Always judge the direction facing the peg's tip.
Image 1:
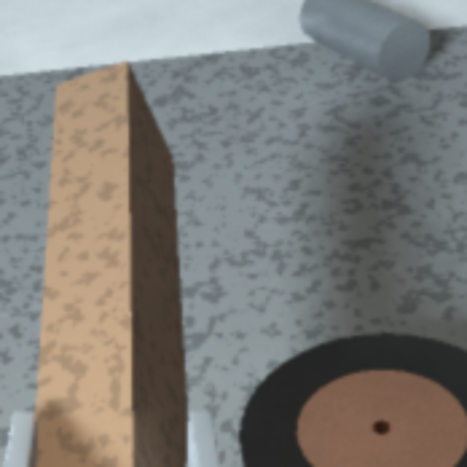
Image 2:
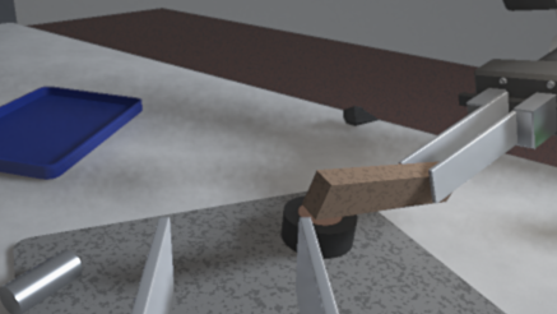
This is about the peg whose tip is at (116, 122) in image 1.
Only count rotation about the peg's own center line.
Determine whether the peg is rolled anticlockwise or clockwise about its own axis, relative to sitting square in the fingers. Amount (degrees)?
clockwise, 22 degrees
